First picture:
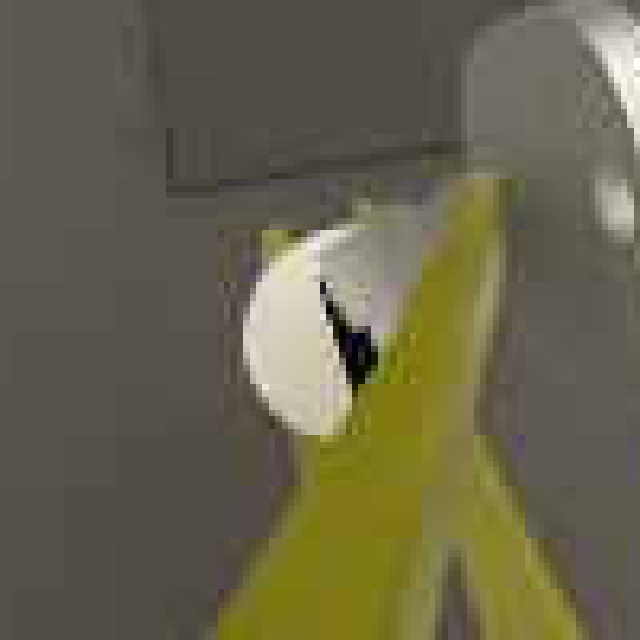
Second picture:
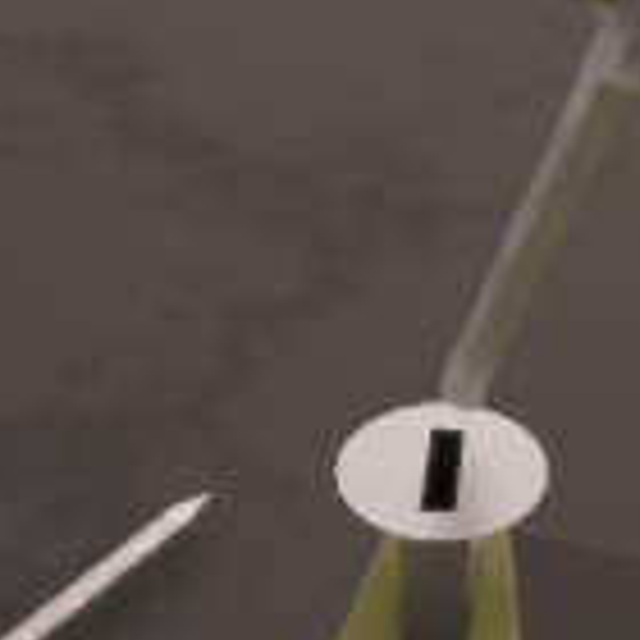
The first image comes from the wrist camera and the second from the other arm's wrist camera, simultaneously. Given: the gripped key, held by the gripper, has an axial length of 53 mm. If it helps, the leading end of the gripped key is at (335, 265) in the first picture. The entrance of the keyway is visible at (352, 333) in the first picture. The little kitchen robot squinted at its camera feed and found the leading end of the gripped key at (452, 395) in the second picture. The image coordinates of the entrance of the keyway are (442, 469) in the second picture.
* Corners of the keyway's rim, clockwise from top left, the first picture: (315, 277), (350, 265), (388, 390), (353, 402)
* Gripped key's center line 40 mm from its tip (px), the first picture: (572, 211)
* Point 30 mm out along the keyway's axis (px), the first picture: (351, 330)
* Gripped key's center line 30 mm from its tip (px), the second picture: (615, 57)
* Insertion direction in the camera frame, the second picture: [-0.08, 0.81, 0.58]
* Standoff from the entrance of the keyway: 2.9 mm
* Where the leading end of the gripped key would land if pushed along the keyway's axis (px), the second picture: (452, 427)
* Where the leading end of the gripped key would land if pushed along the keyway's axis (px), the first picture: (336, 267)
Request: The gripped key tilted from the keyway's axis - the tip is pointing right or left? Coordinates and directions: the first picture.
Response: Left
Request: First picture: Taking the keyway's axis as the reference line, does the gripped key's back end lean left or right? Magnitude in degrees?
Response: Right, 19°
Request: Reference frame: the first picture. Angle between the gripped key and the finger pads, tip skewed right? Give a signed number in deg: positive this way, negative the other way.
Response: -27
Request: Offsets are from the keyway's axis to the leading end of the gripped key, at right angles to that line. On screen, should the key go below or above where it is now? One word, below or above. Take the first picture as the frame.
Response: below
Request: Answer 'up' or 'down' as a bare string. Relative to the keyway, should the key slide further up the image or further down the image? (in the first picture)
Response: down
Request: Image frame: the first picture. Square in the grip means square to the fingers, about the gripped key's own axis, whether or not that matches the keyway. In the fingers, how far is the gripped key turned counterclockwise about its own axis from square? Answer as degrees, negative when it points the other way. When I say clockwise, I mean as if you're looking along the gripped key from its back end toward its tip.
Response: 21
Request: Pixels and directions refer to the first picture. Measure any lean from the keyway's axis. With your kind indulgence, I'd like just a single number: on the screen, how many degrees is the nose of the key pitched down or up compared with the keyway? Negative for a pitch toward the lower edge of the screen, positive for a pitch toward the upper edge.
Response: -3°
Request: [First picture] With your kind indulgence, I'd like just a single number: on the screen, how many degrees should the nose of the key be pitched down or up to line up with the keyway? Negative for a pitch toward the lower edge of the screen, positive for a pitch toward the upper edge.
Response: +3°
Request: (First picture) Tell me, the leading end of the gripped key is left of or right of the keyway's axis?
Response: Left
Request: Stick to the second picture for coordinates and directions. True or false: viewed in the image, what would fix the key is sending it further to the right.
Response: False
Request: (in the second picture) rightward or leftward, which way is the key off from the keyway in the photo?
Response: rightward
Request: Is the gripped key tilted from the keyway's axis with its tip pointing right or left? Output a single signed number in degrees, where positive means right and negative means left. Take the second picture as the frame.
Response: -18
